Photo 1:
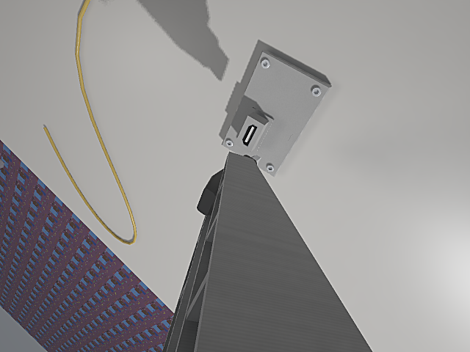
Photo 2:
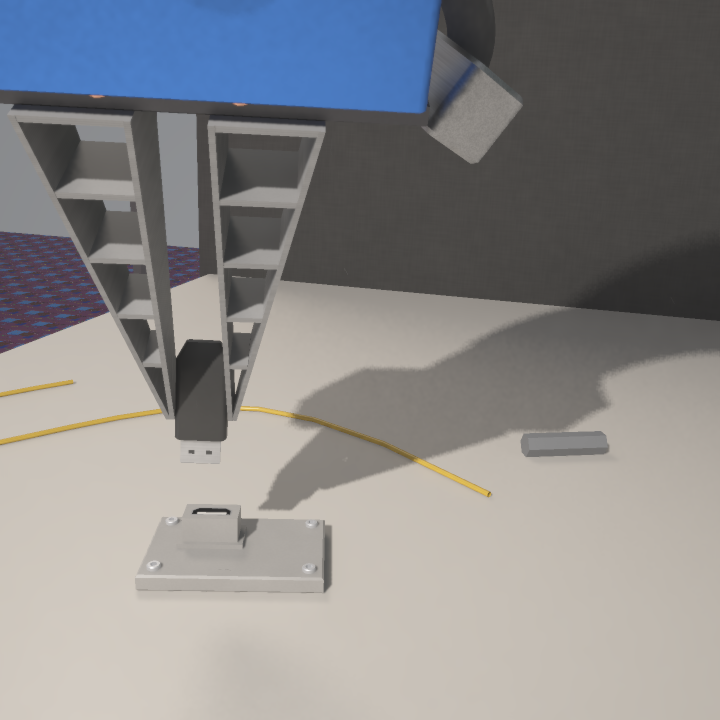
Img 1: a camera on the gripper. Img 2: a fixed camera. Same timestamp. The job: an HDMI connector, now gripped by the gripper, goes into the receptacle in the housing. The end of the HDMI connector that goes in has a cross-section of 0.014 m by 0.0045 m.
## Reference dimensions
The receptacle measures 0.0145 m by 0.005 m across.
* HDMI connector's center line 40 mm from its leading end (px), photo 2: (203, 352)
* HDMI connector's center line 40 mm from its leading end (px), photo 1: (211, 197)
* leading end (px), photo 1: (252, 166)
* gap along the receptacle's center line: 27.5 mm
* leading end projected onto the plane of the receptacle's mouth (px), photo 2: (202, 529)
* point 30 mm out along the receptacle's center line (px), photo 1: (228, 151)

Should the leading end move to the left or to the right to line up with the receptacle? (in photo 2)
right

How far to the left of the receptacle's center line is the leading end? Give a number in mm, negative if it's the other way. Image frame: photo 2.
3.7
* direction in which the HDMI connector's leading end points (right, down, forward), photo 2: [-0.06, 0.98, 0.19]
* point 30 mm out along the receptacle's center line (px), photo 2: (210, 440)
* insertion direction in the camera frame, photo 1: [0.39, -0.41, 0.82]
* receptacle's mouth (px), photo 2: (211, 511)

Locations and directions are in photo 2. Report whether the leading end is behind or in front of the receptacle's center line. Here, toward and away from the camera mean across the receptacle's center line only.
in front

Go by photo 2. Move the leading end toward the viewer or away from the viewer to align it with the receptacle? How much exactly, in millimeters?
away, 13.6 mm
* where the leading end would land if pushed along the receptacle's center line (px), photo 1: (267, 148)
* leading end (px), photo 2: (200, 461)

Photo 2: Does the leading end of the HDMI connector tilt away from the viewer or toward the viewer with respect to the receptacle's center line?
toward

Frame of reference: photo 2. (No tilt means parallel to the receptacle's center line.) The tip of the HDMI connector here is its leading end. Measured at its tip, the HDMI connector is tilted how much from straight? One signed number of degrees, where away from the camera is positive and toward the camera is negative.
-5°
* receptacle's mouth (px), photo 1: (248, 135)
